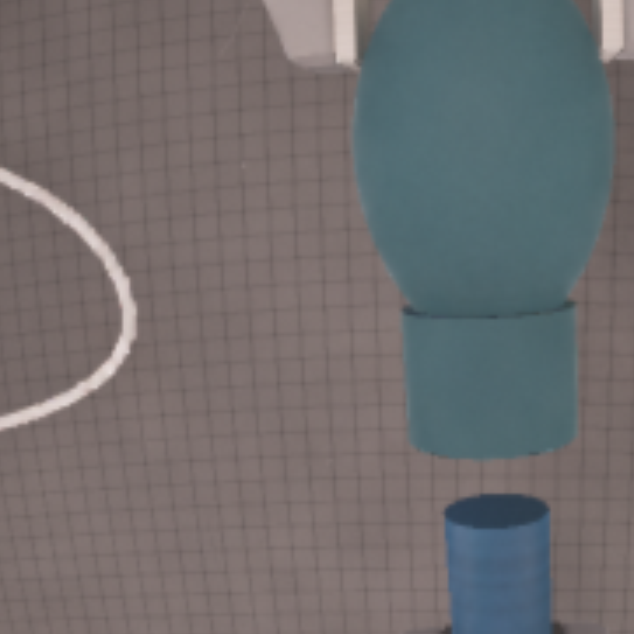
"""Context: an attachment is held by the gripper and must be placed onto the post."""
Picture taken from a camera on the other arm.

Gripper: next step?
It's lined up and straight, so guide it straight on.
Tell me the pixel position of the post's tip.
[496, 510]
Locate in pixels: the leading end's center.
[493, 436]
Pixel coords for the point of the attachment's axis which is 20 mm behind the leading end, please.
[487, 265]
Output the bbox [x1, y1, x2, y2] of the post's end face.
[443, 493, 549, 528]
